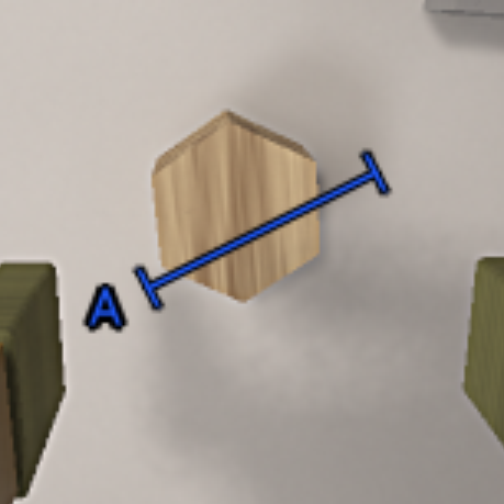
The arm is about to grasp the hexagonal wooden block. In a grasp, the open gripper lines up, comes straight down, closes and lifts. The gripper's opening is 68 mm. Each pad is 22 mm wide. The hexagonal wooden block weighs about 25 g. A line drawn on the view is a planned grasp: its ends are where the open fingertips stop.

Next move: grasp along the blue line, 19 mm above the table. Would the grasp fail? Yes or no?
No
